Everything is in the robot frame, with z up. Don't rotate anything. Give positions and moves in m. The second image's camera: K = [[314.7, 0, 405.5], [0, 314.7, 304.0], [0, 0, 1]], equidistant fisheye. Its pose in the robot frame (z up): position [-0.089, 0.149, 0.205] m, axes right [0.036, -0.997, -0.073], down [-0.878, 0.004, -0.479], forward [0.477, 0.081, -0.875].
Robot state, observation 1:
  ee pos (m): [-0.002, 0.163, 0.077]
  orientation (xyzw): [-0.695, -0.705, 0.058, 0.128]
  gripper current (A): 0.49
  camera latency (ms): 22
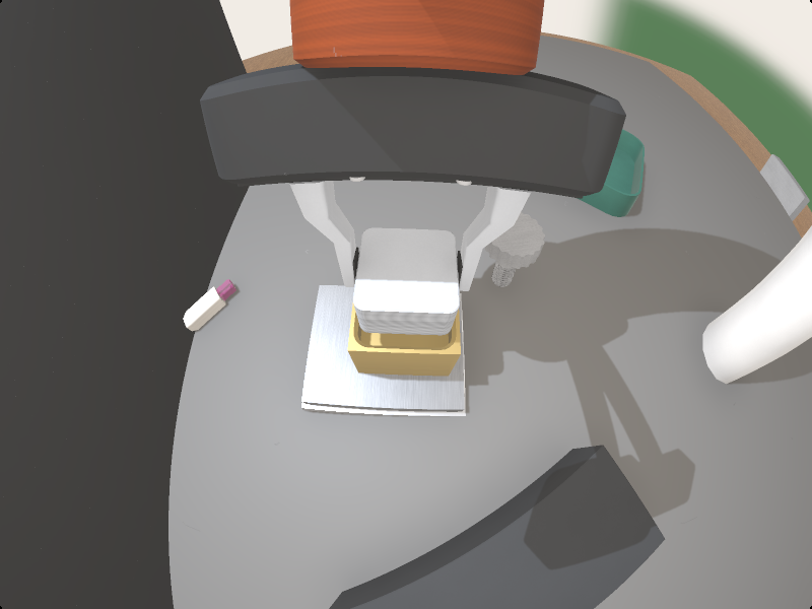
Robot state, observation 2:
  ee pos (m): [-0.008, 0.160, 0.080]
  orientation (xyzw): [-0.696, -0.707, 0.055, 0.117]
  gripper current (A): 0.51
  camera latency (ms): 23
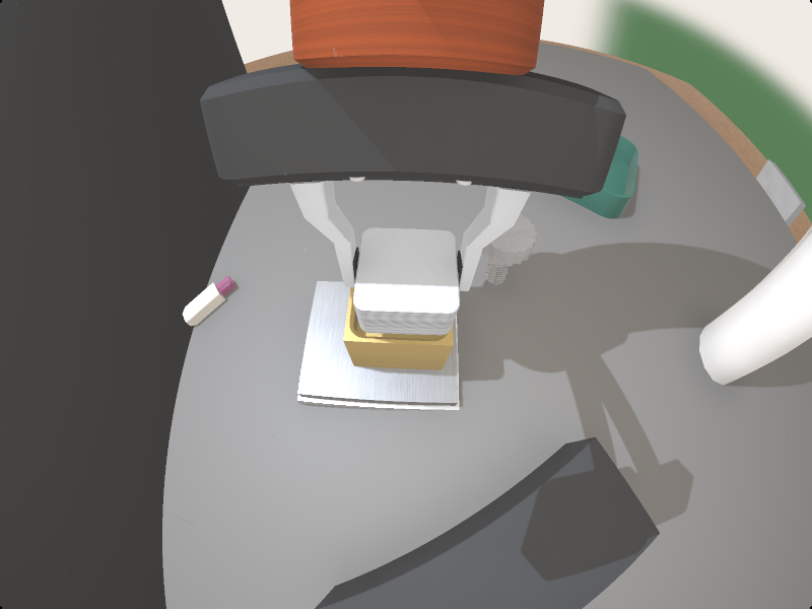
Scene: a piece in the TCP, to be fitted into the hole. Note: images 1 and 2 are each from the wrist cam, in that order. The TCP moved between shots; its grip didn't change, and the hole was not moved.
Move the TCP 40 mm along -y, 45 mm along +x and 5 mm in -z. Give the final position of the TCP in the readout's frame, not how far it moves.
[0.037, 0.120, 0.075]
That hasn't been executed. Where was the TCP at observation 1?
[-0.002, 0.163, 0.077]
